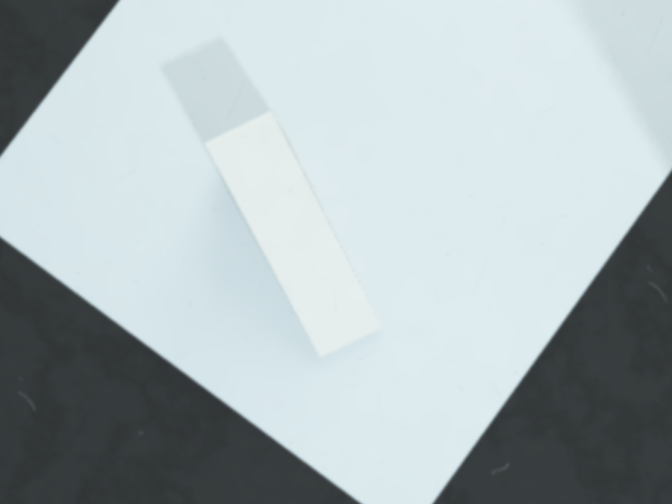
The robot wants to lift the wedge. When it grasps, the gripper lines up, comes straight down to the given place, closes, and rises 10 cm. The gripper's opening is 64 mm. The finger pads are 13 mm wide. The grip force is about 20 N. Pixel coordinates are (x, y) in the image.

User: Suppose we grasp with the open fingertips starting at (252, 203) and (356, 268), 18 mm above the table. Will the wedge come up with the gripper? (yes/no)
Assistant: no
